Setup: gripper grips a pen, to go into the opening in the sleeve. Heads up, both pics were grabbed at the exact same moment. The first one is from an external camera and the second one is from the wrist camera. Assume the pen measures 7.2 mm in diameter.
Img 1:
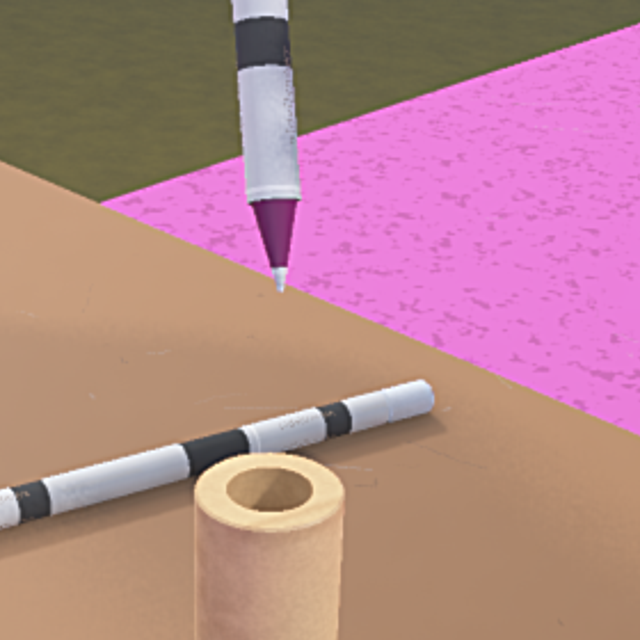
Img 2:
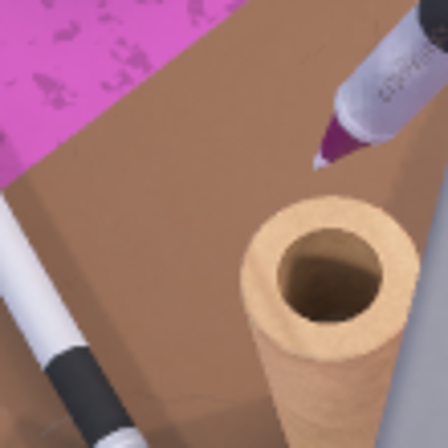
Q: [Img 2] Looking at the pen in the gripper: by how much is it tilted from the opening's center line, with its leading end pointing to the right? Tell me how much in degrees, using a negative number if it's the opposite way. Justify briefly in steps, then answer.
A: Leading end at x=315, y=165
20 mm back along its center line: x=405, y=71
If it were straight, that would be at x=297, y=70
The difference has a component of 106.9 px to the right
At about 10.56 px/mm, that's 106.9 / 10.56 = 10.1 mm
Its rear end leans asin(10.1 / 20) = 30° that way, so its leading end points to the left
Answer: -30
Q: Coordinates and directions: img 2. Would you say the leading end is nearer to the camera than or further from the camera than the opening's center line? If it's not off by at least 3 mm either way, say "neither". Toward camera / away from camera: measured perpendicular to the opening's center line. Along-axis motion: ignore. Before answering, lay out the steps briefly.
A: Img 2: leading end at x=315, y=165, opening at x=329, y=275
Img 1: leading end at x=280, y=291, opening at x=269, y=489
Let g be the gap along the axis, d the offset away from img 2's camera, and s the offset to the right in img 2
s ≈ 0.9 mm
In img 2 it looks 11.2 mm out along the axis: 0.41 g + 0.91 d = 11.2
In img 1 it looks 25.9 mm out along the axis: 0.85 g - 0.13 d + 0.5 s = 25.9
Solving: g = 29.8 mm, d = -1.1 mm
Answer: neither
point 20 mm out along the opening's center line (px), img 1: x=273, y=360
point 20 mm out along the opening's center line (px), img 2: x=313, y=199
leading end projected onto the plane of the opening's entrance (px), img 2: x=339, y=281
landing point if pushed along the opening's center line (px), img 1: x=275, y=484
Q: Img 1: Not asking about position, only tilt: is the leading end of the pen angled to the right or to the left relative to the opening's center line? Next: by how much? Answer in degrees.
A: 6° right
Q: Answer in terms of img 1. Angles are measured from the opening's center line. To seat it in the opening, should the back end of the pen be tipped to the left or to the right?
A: right
